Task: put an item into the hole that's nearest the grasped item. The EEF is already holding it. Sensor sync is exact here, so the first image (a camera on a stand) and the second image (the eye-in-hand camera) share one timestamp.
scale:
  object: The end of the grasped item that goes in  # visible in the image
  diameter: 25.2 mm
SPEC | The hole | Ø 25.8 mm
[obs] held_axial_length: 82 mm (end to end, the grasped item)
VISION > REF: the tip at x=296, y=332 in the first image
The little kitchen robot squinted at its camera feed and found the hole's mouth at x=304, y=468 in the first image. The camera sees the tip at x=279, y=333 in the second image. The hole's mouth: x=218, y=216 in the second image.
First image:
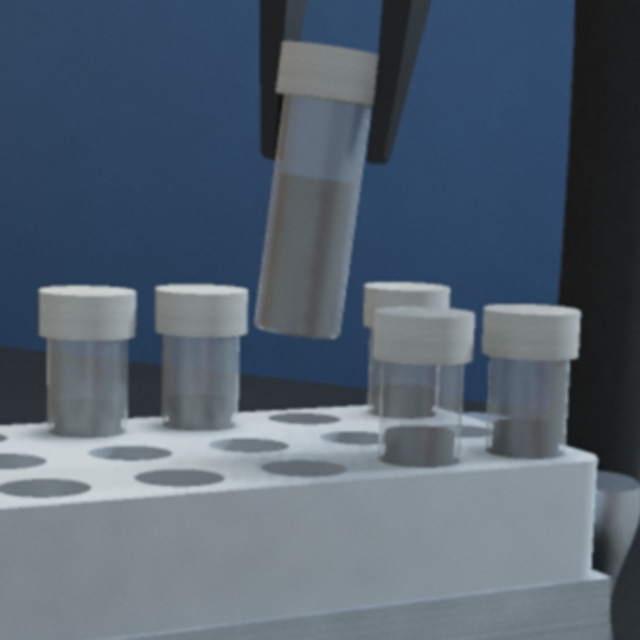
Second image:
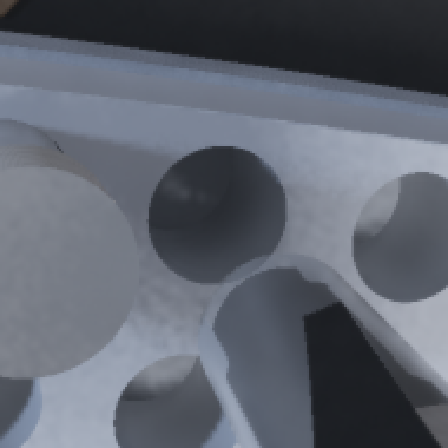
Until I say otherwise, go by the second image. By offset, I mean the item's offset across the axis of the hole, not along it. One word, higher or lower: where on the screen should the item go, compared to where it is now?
higher

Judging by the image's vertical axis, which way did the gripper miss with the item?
Down

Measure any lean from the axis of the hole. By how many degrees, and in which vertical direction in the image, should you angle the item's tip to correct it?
3° up

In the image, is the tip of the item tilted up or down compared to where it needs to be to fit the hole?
down

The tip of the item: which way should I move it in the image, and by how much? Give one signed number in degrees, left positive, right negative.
6°

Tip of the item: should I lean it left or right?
Left.

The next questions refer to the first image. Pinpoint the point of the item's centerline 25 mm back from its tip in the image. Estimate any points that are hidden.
x=307, y=248

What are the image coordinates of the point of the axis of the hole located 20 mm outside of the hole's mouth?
x=305, y=401

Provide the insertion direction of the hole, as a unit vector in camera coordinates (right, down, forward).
[-0.04, 0.98, 0.18]

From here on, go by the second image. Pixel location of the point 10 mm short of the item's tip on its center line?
x=295, y=354

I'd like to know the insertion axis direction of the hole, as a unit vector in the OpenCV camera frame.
[-0.19, -0.30, 0.94]

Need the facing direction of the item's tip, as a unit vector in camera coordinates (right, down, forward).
[-0.09, -0.25, 0.96]

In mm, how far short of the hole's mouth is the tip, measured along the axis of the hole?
39.7 mm

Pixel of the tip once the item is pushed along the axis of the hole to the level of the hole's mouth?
x=211, y=254

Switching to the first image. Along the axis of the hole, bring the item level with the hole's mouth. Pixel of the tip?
x=293, y=463

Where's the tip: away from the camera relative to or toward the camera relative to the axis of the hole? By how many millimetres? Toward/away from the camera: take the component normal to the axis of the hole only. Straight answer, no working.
6.5 mm away

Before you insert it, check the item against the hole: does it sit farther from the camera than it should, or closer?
Farther
